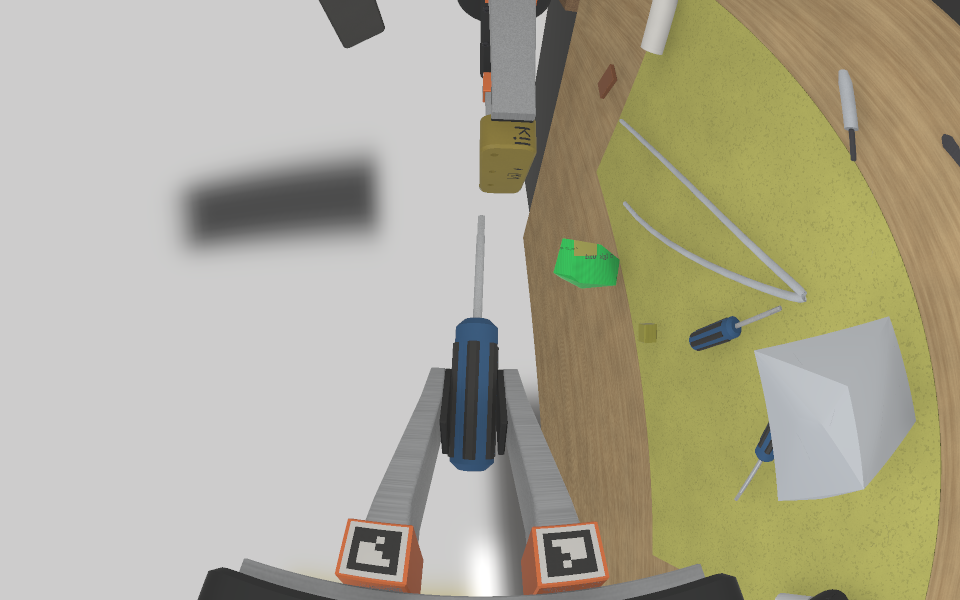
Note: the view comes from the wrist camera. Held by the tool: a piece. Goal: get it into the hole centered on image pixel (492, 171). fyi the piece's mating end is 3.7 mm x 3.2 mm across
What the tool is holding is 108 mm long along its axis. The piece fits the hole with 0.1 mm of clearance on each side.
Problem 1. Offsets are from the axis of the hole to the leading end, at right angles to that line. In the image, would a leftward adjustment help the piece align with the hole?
No

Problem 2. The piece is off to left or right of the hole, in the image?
Left

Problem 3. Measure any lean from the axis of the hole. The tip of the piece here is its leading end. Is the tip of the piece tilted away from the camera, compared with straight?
Yes

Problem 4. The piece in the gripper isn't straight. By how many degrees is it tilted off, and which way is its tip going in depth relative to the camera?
19°, tip away from the camera

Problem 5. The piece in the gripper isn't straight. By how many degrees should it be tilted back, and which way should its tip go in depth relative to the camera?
19°, tip toward the camera

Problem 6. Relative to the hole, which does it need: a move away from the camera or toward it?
away

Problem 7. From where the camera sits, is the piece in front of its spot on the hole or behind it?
in front
